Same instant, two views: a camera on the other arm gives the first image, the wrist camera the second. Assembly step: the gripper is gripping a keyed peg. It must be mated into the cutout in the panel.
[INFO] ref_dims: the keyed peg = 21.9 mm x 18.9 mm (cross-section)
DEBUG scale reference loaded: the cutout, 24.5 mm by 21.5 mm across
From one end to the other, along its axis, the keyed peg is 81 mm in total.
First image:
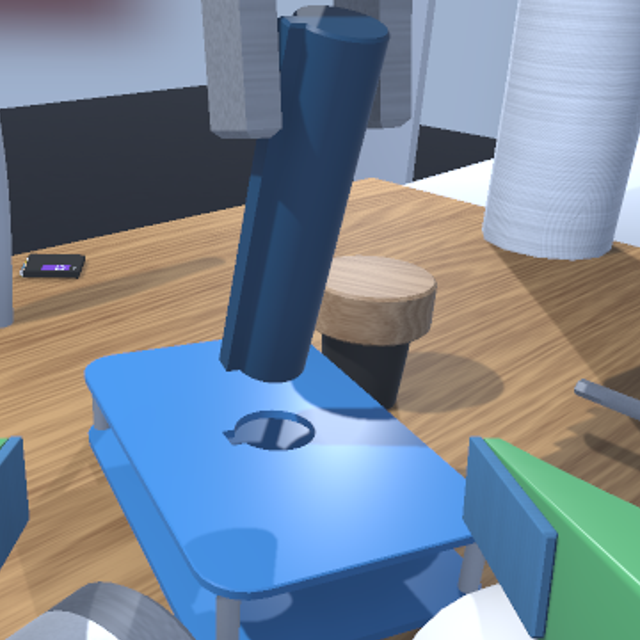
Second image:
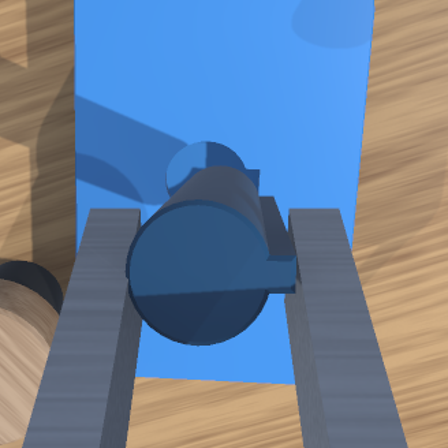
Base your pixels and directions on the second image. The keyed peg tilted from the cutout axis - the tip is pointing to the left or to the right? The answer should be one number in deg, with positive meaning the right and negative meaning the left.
2

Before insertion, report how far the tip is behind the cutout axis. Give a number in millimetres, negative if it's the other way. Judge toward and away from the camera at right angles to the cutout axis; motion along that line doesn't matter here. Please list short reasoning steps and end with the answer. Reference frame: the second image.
The second image: tip at (220, 205), cutout at (206, 181)
The first image: tip at (267, 360), cutout at (275, 429)
Let g be the gap along the axis, d the offset away from the second image's camera, and s the offset to the right in the second image
s ≈ 3.7 mm
In the second image it looks 5.5 mm out along the axis: 0.31 g + 0.95 d - 0.03 s = 5.5
In the first image it looks 17.1 mm out along the axis: 0.87 g + 0.45 d - 0.21 s = 17.1
Solving: g = 21.0 mm, d = -1.0 mm
Answer: -1.0

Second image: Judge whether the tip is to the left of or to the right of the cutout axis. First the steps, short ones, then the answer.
Tip at (220, 205), cutout at (206, 181)
Gap along the axis ≈ 21.3 mm
Pushed straight in, it lands at (220, 177)
Its miss has a component of 14.1 px to the right
Scale that way ≈ 3.83 px/mm
Offset = 14.1 / 3.83 = 3.7 mm
Answer: right

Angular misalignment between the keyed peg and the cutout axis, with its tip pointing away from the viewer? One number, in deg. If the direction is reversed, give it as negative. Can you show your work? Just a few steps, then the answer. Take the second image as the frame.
If it were straight, the keyed peg would be seen about 20° from end-on
It's seen about 6° from end-on
Its tail end leans 20 - 6 = 14° toward the viewer, so its tip points away from the viewer
Answer: 14

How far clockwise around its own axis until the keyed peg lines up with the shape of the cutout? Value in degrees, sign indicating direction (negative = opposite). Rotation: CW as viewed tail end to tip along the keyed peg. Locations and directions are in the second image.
2

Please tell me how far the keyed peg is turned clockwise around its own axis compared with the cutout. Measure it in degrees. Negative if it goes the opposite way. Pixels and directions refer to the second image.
-2
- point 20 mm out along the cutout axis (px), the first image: (279, 361)
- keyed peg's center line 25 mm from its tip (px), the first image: (286, 275)
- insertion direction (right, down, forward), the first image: [-0.04, 0.87, 0.50]
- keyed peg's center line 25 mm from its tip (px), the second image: (215, 219)
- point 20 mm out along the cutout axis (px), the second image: (204, 207)
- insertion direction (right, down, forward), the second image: [0.03, -0.27, 0.96]
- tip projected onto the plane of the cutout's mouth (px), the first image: (264, 434)
